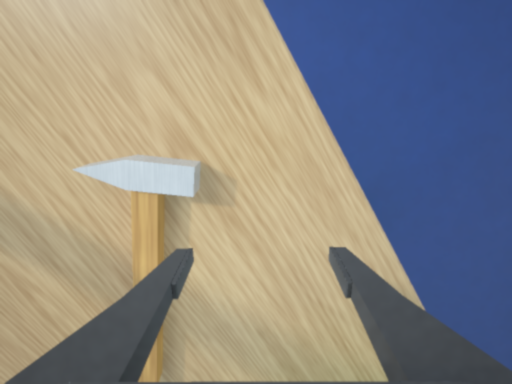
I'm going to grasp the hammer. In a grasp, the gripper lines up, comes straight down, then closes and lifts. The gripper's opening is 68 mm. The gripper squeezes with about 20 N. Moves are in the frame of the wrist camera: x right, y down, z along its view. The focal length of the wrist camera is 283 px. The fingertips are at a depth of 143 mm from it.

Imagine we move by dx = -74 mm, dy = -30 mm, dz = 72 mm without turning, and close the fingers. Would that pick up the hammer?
Yes

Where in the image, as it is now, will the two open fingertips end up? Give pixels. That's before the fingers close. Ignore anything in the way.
[117, 193] and [206, 192]

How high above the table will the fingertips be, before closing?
14 mm

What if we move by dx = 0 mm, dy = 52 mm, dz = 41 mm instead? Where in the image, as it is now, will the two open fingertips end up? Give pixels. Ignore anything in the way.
[207, 319] and [312, 319]

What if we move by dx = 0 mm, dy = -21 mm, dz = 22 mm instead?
[201, 210] and [319, 209]
